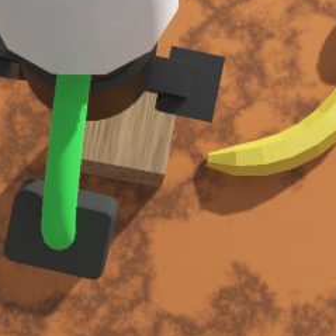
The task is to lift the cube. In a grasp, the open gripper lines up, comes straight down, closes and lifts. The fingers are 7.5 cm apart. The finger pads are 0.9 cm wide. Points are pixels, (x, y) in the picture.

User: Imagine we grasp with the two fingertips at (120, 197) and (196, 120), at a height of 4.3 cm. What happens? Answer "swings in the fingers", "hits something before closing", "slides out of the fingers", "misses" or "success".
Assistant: slides out of the fingers
